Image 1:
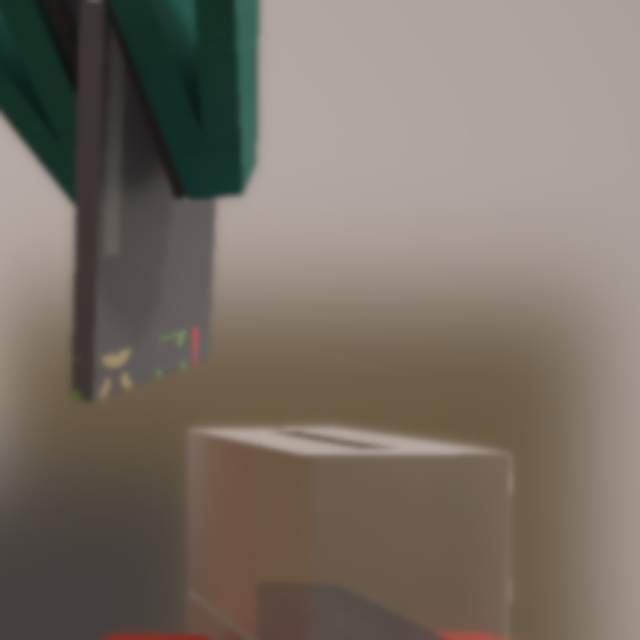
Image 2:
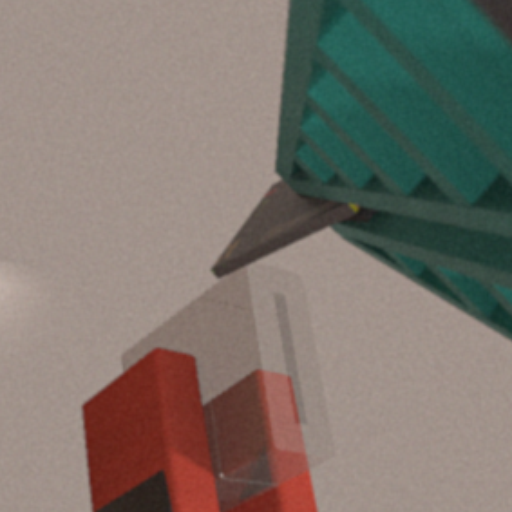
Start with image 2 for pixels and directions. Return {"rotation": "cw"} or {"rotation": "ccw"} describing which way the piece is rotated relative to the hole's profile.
{"rotation": "cw"}
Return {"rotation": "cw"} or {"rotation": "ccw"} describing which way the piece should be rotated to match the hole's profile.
{"rotation": "ccw"}
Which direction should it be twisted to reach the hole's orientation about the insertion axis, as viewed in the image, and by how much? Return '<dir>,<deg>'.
counterclockwise,35
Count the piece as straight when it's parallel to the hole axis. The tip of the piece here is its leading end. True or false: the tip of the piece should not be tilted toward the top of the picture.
True
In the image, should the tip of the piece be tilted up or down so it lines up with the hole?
down
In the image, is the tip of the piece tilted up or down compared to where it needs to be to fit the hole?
up
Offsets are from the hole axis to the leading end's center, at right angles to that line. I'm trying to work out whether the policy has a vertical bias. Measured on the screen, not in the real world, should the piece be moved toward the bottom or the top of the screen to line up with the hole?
Bottom
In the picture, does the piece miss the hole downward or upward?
It misses upward in the picture.
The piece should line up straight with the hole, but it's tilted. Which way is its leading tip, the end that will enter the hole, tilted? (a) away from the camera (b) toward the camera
a
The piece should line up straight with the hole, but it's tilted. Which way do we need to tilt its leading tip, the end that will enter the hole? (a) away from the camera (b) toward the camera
b
